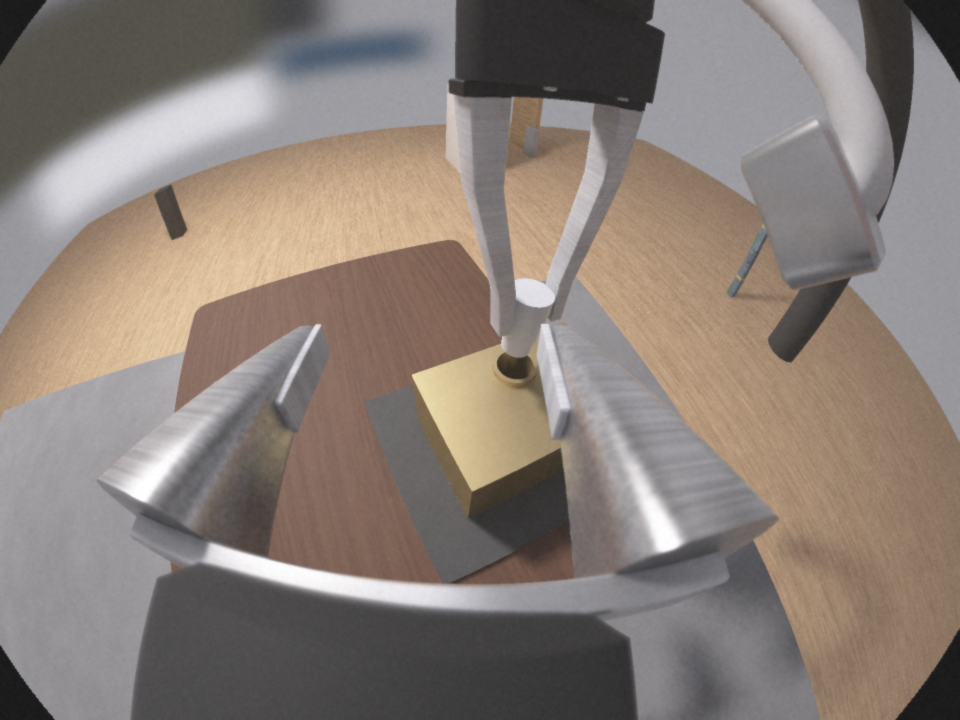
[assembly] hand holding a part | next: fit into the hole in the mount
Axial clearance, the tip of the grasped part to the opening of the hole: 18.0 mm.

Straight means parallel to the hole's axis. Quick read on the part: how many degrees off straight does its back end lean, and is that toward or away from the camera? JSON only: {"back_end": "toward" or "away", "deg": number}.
{"back_end": "away", "deg": 3}
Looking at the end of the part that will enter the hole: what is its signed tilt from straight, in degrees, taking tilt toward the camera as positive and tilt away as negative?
3°
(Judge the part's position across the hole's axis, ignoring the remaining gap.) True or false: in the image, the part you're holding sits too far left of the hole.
True
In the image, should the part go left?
No
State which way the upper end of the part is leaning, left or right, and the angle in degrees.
Right, 4 degrees
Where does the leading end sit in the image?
(516, 346)
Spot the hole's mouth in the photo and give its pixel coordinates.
(515, 364)
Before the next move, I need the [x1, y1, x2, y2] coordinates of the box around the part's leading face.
[501, 336, 530, 357]
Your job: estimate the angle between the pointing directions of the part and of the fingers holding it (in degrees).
6
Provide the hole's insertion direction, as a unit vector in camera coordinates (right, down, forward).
[-0.05, 0.66, 0.75]
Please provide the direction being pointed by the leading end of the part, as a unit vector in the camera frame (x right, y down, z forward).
[-0.13, 0.68, 0.72]
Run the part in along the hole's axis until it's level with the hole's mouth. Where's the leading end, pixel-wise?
(512, 365)
